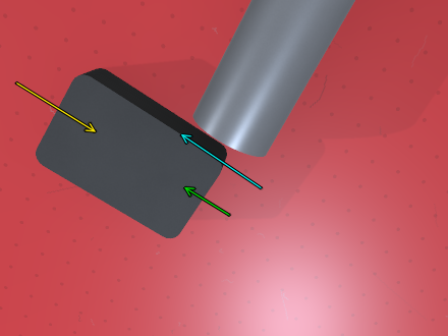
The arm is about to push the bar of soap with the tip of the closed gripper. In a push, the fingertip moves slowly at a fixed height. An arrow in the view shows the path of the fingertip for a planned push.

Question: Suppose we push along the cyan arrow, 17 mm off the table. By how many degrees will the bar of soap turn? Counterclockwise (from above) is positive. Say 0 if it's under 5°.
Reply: 21
